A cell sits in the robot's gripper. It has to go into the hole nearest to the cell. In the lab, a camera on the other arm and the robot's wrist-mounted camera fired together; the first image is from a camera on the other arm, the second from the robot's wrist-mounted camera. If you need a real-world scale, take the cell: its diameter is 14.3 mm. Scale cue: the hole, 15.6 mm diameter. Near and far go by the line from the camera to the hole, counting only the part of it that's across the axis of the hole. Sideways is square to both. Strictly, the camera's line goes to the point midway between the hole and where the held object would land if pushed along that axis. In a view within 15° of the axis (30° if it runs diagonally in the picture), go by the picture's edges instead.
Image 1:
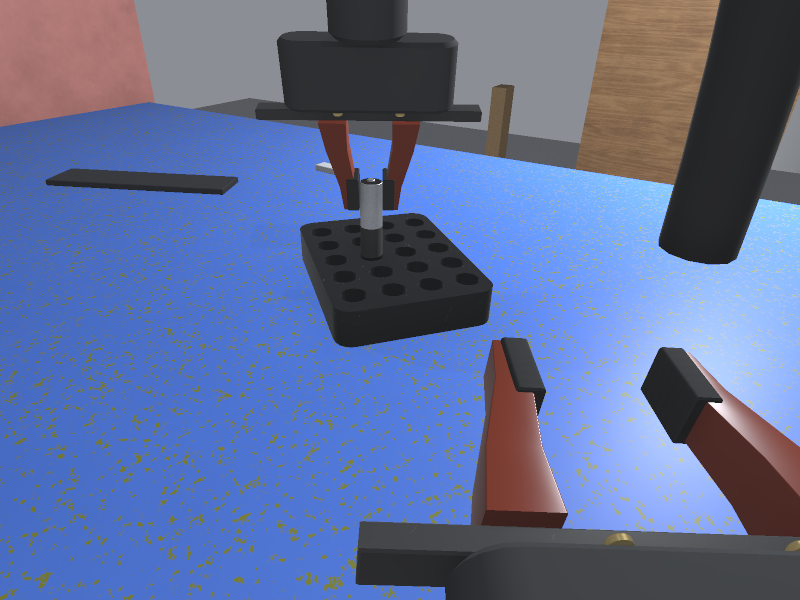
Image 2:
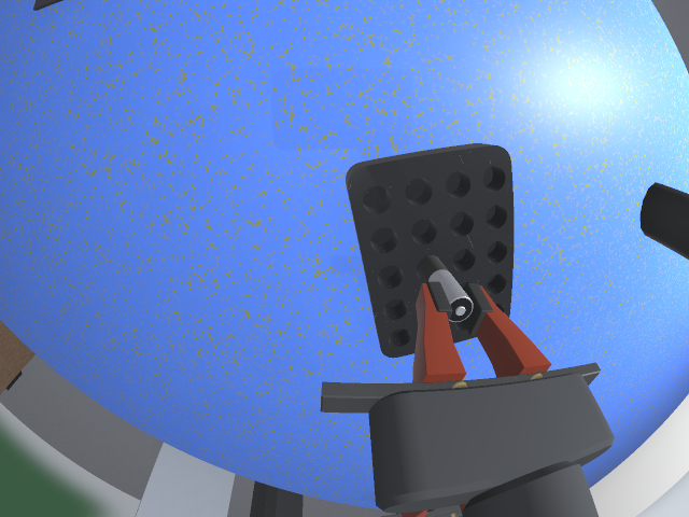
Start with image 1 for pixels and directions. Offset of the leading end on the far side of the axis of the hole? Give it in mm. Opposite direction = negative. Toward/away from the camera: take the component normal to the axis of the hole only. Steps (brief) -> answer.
Image 1: leading end at (371, 254), hole at (371, 255)
Image 2: leading end at (429, 265), hole at (428, 268)
Let g be the gap along the axis, d the offset away from image 1's camera, and s the offset to the right in image 1
s ≈ 0.3 mm
In image 1 it looks 1.1 mm out along the axis: 0.9 g + 0.43 d = 1.1
In image 2 it looks -1.2 mm out along the axis: 0.52 g - 0.65 d + 0.56 s = -1.2
Solving: g = 0.2 mm, d = 2.2 mm
Final answer: 2.2

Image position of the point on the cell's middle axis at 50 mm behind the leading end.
(371, 181)

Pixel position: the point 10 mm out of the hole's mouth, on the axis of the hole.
(371, 241)

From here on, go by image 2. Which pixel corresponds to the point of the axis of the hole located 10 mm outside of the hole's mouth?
(433, 276)

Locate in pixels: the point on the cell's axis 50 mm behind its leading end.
(459, 310)

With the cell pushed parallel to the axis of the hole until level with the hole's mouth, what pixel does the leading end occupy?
(429, 265)

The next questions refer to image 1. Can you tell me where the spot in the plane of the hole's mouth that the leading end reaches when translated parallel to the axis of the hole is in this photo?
(371, 254)
